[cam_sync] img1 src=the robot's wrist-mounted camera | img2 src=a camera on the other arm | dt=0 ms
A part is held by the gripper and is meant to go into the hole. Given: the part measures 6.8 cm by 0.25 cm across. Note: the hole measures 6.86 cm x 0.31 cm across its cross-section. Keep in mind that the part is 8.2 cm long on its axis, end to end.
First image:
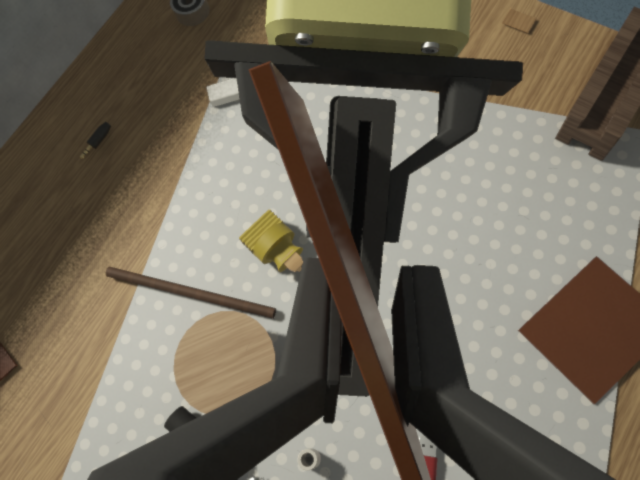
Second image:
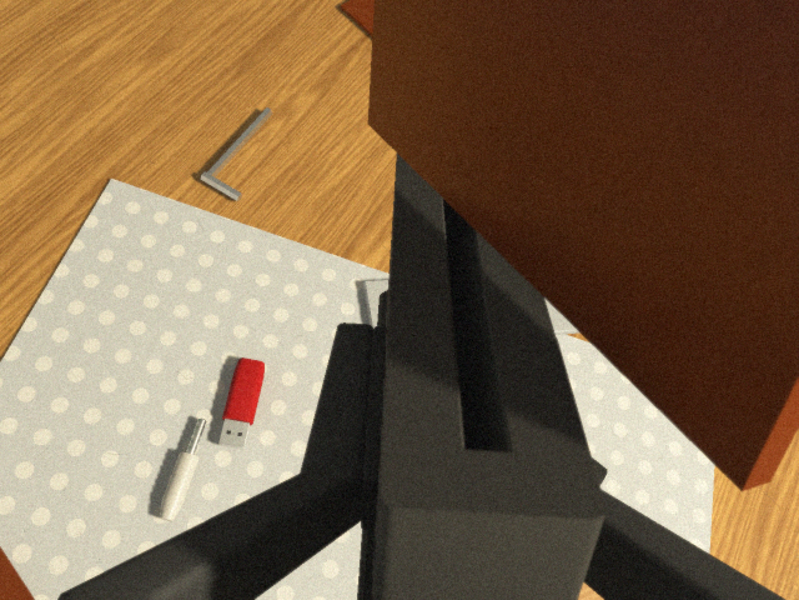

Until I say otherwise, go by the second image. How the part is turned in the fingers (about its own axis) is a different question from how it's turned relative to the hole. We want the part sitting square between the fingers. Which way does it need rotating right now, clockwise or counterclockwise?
It needs rotating clockwise, by 23.6°.
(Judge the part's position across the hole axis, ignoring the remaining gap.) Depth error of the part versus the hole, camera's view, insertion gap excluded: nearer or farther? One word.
nearer
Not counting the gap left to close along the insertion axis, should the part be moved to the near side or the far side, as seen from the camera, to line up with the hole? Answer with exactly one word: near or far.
far
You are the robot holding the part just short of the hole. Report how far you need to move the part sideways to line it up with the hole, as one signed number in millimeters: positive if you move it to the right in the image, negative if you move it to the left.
-4 mm
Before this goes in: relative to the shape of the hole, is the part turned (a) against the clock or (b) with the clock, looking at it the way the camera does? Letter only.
a
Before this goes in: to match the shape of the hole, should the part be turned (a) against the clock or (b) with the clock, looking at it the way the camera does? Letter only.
b
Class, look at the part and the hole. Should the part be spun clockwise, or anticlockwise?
clockwise
